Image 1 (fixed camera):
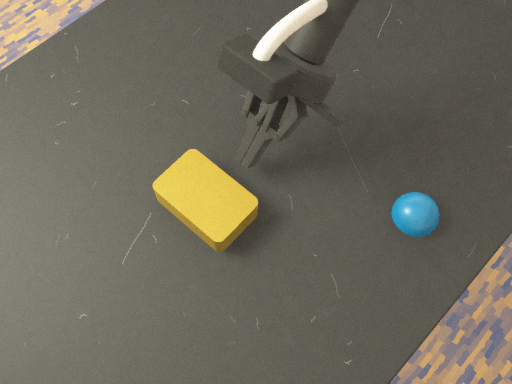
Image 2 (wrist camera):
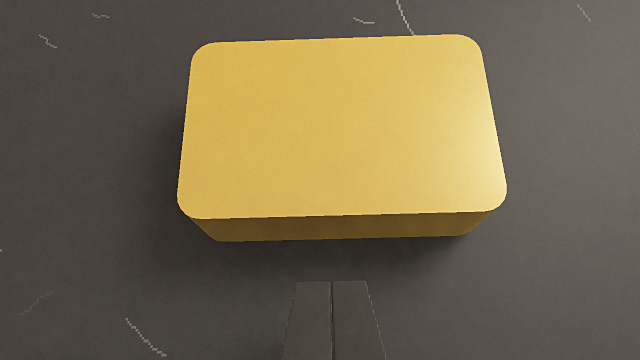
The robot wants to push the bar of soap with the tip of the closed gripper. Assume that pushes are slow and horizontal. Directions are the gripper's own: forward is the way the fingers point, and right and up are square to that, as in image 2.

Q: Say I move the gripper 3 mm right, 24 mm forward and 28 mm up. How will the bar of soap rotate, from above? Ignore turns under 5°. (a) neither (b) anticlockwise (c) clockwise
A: a
